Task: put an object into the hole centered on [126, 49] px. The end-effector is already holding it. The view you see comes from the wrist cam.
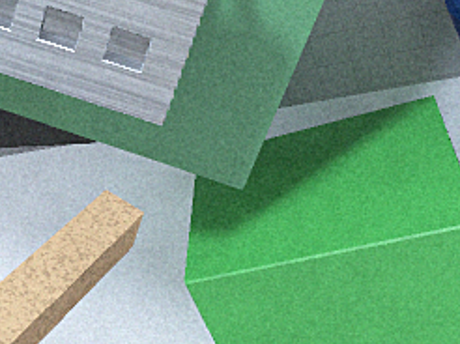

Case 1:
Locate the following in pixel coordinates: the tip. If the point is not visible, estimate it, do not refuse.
[119, 218]

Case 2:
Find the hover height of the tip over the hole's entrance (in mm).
55.8

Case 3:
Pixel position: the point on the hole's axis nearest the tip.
[88, 180]

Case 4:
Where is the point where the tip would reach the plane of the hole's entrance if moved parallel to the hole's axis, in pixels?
[150, 80]

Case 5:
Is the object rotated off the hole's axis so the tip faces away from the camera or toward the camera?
away

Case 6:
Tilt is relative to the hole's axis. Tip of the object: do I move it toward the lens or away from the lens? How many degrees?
Toward the lens, 2°

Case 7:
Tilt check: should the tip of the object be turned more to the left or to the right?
left

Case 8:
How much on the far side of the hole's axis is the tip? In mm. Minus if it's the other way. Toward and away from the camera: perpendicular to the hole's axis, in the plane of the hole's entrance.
6.8

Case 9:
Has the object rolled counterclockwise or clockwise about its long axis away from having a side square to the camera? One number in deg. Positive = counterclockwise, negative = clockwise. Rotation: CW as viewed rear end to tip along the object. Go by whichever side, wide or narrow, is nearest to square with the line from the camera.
22
